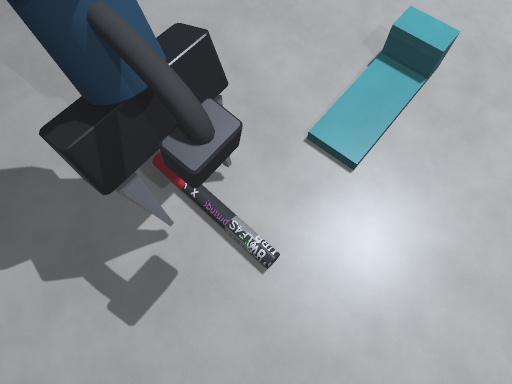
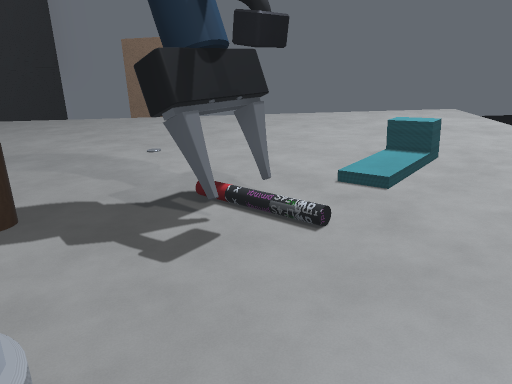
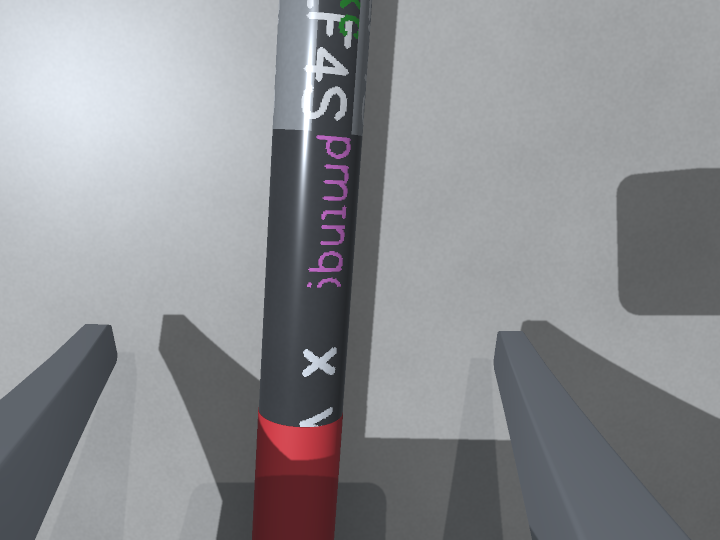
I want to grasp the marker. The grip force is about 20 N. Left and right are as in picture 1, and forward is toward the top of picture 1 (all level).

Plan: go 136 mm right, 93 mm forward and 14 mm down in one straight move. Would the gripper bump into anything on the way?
Yes
